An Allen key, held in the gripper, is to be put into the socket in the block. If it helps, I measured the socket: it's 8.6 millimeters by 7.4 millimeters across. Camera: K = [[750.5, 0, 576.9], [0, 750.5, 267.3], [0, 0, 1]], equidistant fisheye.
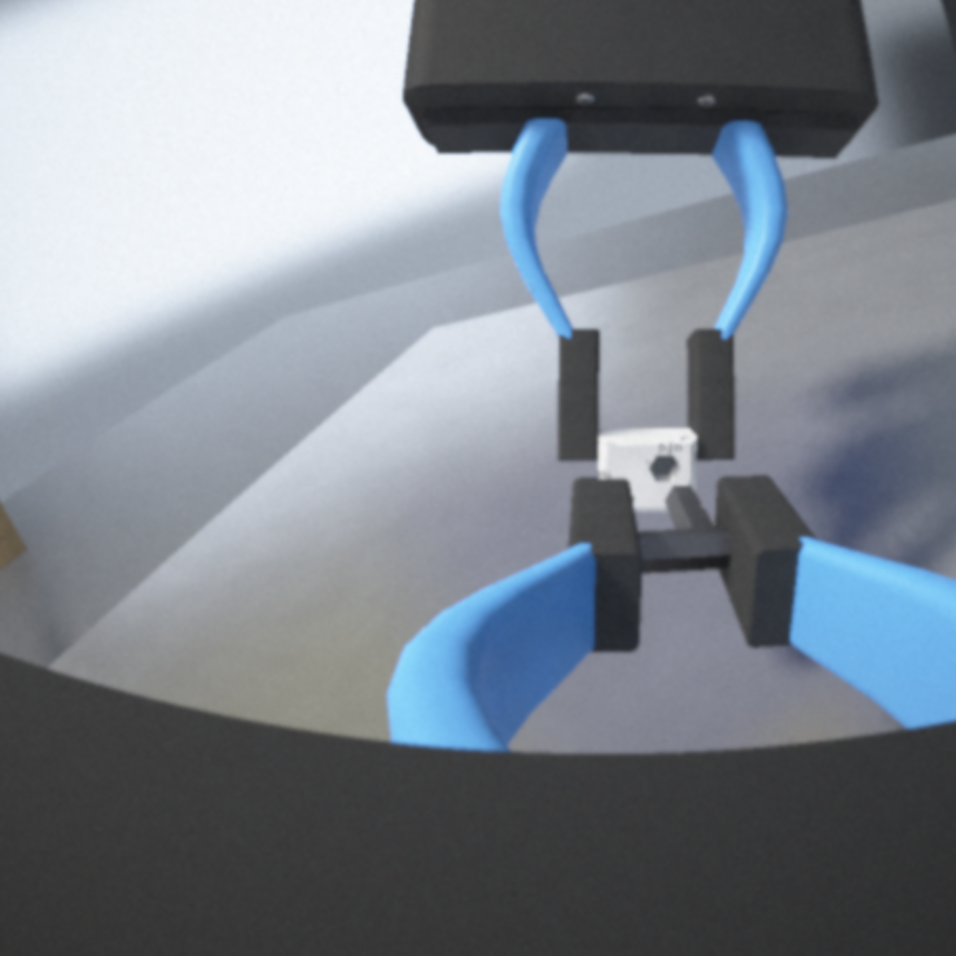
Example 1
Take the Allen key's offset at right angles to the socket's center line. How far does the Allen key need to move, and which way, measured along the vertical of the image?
1.0 mm toward the top

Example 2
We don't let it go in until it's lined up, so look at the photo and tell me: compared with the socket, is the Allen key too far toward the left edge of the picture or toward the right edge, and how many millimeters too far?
Toward the right edge, 0.9 mm
